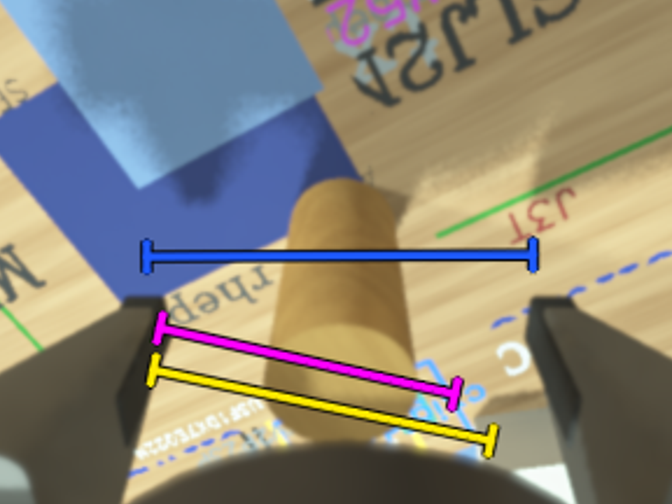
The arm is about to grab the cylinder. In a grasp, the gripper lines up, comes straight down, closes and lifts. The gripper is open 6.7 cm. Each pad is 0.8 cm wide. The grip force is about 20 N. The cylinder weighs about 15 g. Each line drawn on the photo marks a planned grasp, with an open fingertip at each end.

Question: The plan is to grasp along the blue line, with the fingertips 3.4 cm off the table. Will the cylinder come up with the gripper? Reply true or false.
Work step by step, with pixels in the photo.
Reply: Open fingertips: (146, 256) and (533, 254)
Way in: clear.
The fingers overlap it by 2.1 cm from their tips.
Width at the pads: 2.1 cm
Once gripped, the pads press on it about 15° from head-on.
Weight: about 15 g
Center of mass: (341, 291), 1.0 cm horizontally from the middle of where it's gripped
The pads can hold that.
Answer: true
